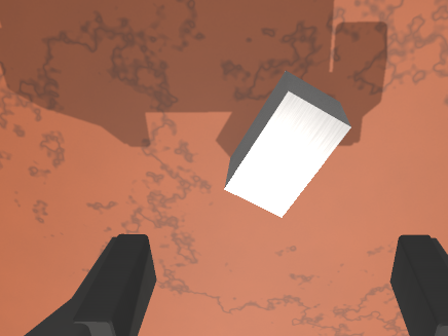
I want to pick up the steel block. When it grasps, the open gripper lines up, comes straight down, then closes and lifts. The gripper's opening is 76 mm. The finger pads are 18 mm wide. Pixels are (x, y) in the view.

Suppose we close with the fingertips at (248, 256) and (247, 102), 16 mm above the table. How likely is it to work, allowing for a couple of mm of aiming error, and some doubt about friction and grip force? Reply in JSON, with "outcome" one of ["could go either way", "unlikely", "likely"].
{"outcome": "unlikely"}
